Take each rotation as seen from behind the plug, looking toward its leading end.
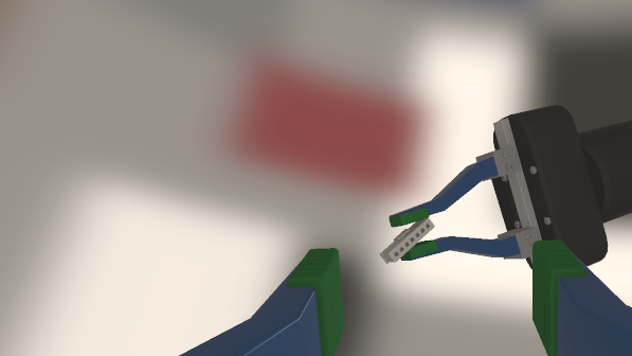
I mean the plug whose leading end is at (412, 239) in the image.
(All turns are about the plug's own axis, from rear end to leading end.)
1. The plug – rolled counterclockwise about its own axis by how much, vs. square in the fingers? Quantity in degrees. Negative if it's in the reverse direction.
-24
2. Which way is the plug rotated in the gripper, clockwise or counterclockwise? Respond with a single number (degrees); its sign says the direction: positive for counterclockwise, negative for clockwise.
-24
